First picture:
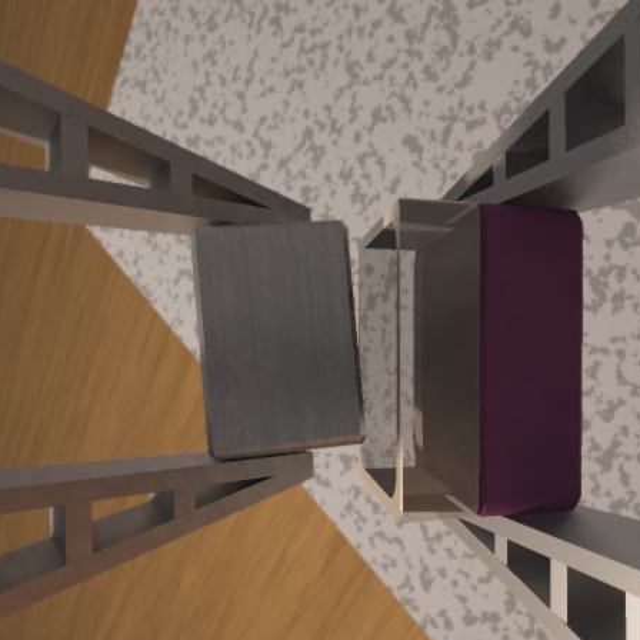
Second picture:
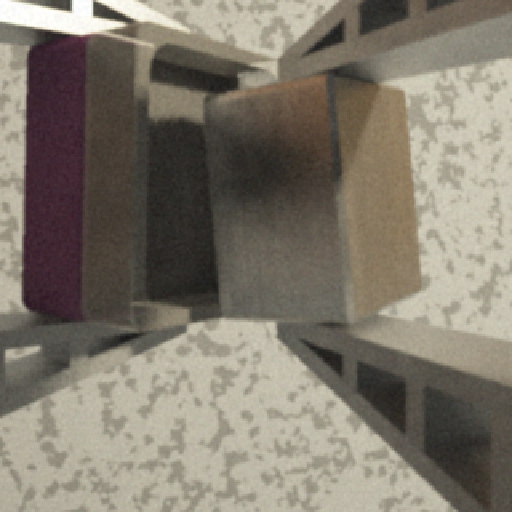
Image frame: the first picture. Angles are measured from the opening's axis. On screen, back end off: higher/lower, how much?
Lower, 4.9°
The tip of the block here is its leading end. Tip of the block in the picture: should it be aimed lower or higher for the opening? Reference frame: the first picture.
lower
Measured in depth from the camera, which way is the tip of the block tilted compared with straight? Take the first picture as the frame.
Toward the camera
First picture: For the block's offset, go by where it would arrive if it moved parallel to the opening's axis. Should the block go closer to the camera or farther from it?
Closer
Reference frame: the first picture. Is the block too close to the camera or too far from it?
Too far
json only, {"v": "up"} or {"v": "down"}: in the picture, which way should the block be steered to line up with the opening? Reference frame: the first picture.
{"v": "down"}
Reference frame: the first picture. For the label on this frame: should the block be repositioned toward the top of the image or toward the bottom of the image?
Bottom
